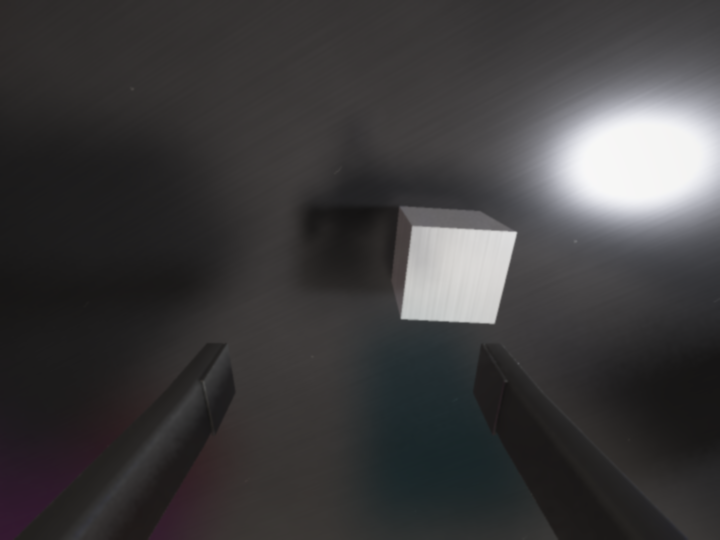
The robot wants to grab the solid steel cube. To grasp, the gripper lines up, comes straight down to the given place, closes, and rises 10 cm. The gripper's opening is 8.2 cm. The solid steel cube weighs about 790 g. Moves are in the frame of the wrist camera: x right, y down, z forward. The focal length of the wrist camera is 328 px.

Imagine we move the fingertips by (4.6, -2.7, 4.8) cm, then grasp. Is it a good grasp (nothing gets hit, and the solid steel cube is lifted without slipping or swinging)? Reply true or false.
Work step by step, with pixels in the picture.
Open fingertips: (367, 282) and (536, 282)
Their height above the table: 4.3 cm
Way in: clear.
The fingers overlap it by 0.4 cm from their tips.
Width at the pads: 4.7 cm
Once gripped, the pads press on it head-on.
Weight: about 790 g
Center of mass: (443, 260), 0.4 cm horizontally from the middle of where it's gripped
The pads can hold that.
Answer: true
